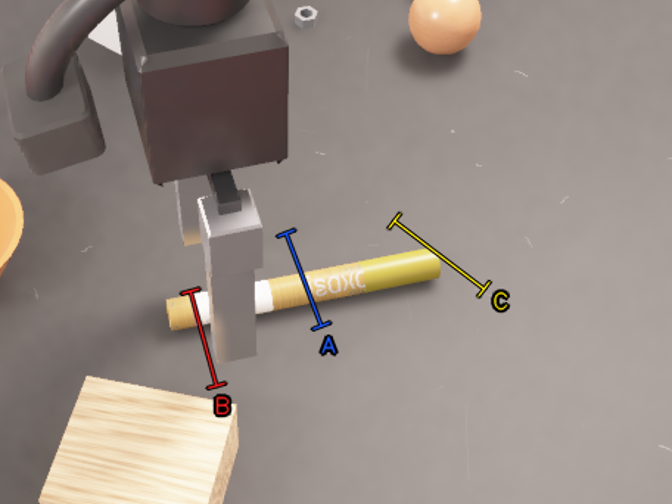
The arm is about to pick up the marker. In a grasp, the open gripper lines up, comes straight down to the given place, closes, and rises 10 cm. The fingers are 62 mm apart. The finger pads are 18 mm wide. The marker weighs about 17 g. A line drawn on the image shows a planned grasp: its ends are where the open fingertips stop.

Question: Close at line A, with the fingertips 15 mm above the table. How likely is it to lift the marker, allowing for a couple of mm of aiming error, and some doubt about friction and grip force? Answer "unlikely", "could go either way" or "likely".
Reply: unlikely
